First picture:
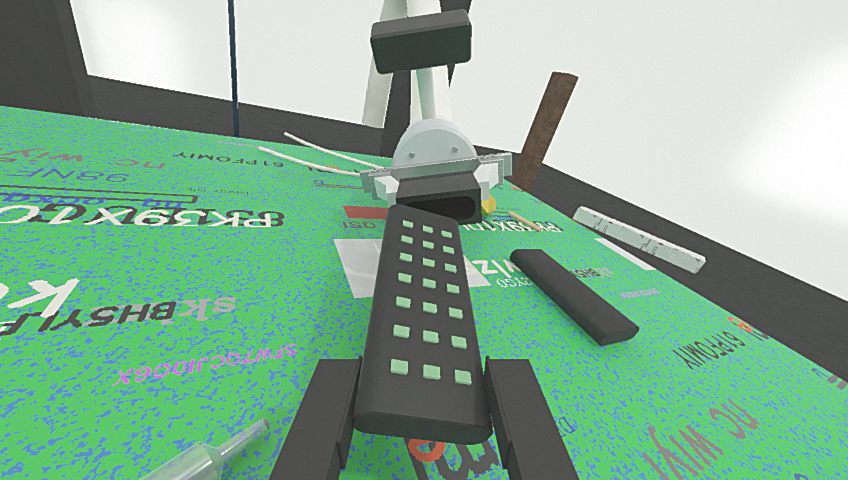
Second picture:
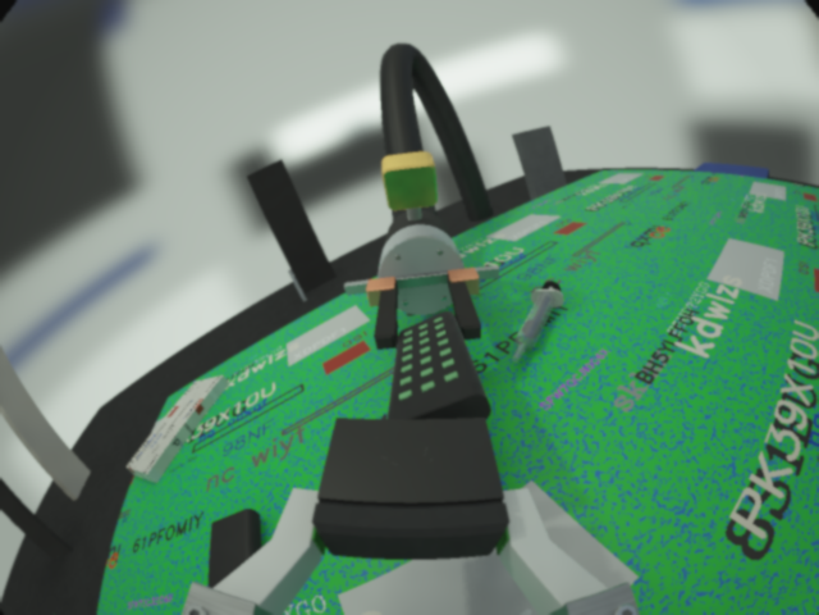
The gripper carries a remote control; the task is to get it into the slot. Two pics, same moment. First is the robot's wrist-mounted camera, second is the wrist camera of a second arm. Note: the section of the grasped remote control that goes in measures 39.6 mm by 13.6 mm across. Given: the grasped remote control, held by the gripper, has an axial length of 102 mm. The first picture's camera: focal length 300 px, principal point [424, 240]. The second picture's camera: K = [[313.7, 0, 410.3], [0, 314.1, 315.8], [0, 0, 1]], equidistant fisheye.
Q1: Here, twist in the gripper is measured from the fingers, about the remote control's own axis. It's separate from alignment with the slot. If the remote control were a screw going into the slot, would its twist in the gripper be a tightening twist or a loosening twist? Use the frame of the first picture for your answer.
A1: It would be a tightening twist of 18 degrees.

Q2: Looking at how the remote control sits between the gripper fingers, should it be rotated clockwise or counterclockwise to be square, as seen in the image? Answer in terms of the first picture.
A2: Counterclockwise

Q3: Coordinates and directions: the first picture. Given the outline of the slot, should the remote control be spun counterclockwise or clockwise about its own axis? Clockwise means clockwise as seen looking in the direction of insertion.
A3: counterclockwise

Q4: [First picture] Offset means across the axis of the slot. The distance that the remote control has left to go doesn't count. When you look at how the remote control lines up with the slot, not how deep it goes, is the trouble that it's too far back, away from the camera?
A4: Yes

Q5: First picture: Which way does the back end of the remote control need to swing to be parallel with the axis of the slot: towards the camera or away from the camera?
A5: towards

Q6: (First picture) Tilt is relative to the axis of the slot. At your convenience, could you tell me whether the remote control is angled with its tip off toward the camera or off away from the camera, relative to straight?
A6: Toward
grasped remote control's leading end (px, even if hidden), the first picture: [422, 221]
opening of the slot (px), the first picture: [439, 210]
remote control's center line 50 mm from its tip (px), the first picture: [423, 289]
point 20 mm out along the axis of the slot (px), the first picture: [441, 225]
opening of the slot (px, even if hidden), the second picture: [410, 441]
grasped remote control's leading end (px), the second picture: [437, 424]
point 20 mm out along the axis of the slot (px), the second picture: [410, 401]
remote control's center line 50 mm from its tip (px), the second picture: [431, 364]
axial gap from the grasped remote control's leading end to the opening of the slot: 9 mm
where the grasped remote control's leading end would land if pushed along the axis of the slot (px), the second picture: [439, 443]
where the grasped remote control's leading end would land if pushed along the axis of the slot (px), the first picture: [422, 214]

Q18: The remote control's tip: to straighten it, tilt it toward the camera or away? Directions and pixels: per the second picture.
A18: Away, by 10°.

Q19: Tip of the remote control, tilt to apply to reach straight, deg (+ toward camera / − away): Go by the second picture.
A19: -10°

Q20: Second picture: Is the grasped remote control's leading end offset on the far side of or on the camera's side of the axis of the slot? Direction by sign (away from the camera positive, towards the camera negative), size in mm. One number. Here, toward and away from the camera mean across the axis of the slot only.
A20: 2

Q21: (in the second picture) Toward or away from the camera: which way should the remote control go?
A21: Toward the camera
